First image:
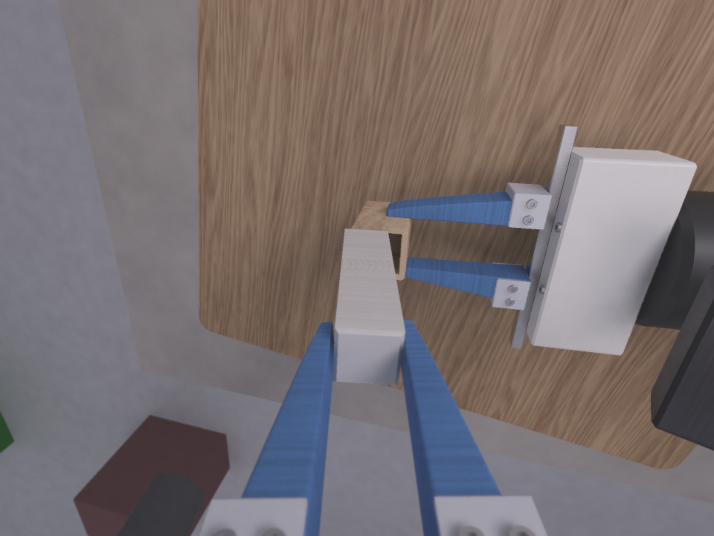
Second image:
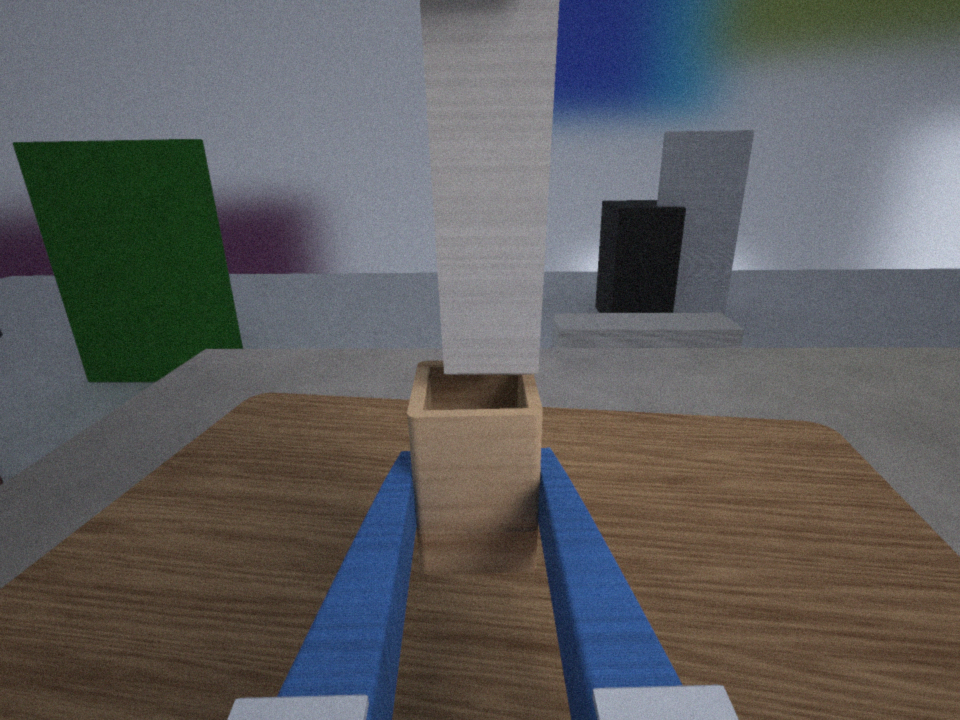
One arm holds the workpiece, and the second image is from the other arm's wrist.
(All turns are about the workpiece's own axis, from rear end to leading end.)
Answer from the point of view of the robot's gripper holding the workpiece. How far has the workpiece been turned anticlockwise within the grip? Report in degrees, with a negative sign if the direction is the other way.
-5
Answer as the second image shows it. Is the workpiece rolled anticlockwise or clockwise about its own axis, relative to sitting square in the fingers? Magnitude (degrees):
5 degrees clockwise
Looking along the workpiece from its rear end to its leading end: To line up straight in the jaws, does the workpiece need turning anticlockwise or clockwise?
anticlockwise
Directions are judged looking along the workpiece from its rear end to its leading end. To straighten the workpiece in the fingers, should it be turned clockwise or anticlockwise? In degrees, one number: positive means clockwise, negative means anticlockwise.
-5
